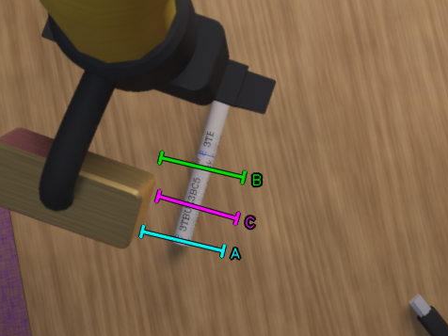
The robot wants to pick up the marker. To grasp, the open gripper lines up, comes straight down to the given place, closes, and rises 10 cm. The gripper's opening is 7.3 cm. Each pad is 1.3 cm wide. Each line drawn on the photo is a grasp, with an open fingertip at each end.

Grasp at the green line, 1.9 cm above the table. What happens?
The fingers miss it, and close on air.
